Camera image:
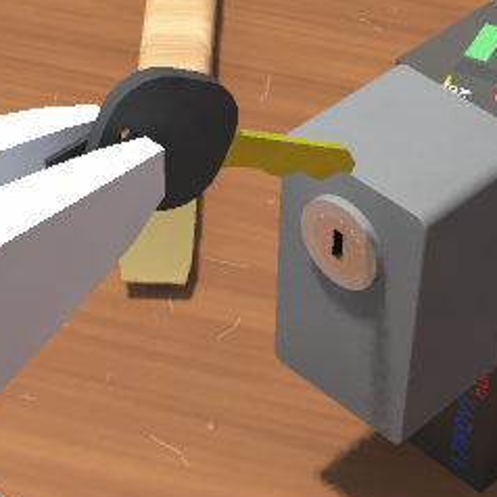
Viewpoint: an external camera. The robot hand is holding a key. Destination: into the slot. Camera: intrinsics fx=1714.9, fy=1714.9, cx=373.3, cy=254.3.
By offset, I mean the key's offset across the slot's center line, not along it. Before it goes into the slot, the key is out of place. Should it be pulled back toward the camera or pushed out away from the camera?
Pushed out
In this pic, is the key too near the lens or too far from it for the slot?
Too near
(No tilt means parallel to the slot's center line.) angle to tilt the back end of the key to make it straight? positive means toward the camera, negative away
-13°
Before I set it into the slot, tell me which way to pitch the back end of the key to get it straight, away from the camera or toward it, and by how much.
Away from the camera by 13°
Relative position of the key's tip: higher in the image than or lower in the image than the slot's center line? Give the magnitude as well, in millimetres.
Higher, 11 mm
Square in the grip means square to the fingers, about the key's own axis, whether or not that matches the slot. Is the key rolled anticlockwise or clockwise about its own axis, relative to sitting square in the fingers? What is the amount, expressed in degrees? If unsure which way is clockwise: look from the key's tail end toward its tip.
Clockwise, 5°
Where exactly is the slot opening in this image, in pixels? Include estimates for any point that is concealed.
(337, 245)
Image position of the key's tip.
(350, 165)
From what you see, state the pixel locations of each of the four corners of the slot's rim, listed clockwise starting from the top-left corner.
(333, 228), (343, 234), (341, 262), (332, 255)
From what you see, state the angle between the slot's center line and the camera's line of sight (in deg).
56°
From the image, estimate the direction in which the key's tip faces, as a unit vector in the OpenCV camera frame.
[0.75, 0.07, 0.66]
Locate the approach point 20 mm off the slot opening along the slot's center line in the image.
(264, 295)
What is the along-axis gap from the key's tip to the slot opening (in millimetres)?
4 mm
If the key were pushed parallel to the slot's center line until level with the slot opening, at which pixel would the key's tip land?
(364, 155)
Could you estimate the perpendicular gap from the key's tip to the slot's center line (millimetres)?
26 mm
